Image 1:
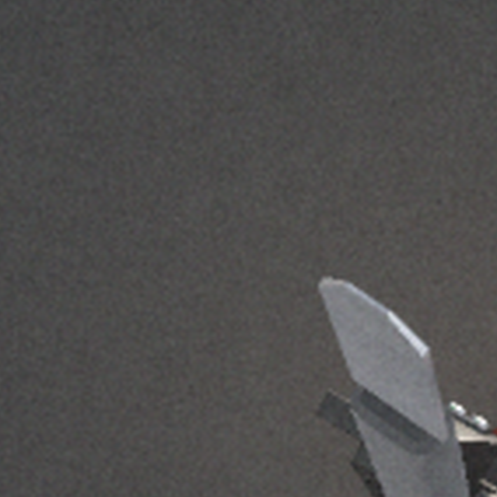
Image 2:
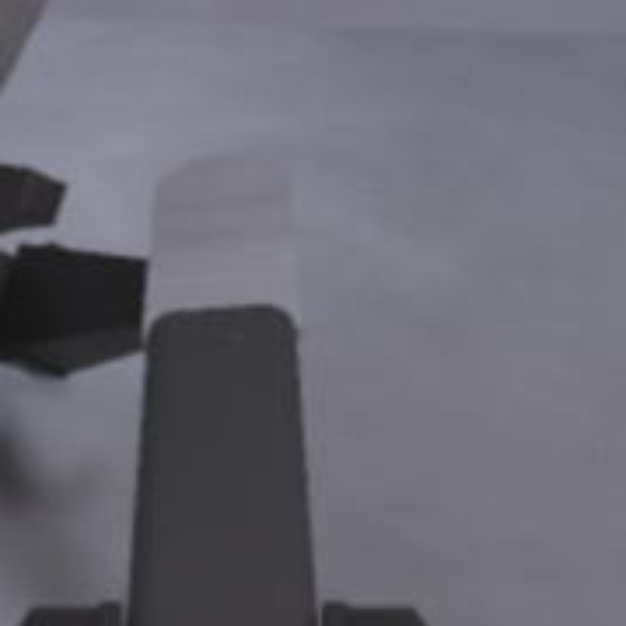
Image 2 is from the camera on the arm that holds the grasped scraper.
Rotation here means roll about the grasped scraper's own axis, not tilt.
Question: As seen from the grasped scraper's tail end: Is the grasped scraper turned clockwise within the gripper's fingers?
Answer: no

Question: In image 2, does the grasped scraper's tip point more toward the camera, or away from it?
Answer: away

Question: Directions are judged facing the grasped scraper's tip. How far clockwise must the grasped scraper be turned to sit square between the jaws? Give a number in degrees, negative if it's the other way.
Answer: -5
